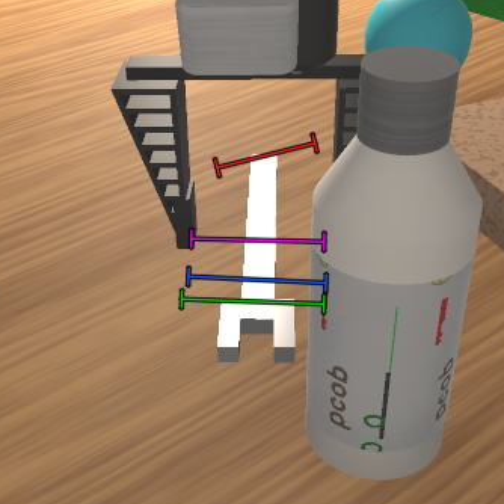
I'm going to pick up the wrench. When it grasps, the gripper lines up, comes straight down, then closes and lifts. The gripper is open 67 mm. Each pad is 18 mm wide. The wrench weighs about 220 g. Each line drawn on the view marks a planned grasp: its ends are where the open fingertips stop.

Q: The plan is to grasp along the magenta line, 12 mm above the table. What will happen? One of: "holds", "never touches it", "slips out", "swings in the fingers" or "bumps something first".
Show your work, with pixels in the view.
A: Open fingertips: (191, 238) and (324, 241)
Way in: clear.
Between the pads: nothing. They close 3 mm short of it.
Answer: never touches it
